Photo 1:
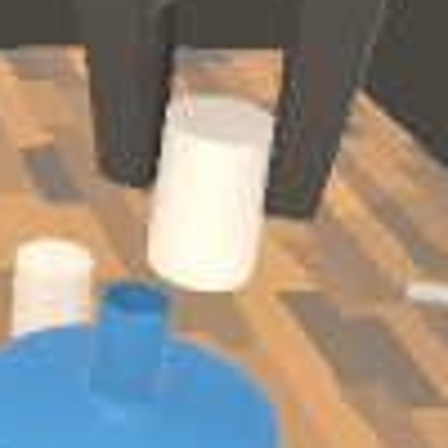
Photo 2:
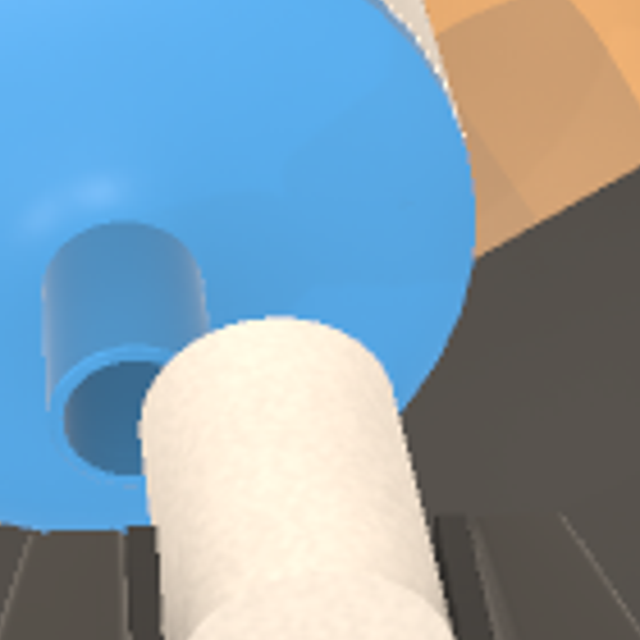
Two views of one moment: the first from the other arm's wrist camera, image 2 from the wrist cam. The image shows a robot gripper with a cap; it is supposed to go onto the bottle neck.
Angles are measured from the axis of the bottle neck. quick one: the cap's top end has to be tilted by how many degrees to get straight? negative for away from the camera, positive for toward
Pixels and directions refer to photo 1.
-2.7°
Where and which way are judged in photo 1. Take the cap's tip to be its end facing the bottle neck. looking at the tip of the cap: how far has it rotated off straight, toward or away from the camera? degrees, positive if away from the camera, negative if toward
+2.7°
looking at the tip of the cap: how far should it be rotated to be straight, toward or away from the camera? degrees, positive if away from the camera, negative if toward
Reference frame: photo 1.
-2.7°
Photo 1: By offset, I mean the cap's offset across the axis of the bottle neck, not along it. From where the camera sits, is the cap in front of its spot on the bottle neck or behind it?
behind
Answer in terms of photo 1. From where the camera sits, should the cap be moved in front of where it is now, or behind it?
in front
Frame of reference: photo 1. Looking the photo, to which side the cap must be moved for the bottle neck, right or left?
Left
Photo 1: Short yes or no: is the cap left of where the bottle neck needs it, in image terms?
No
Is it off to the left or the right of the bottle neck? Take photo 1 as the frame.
right
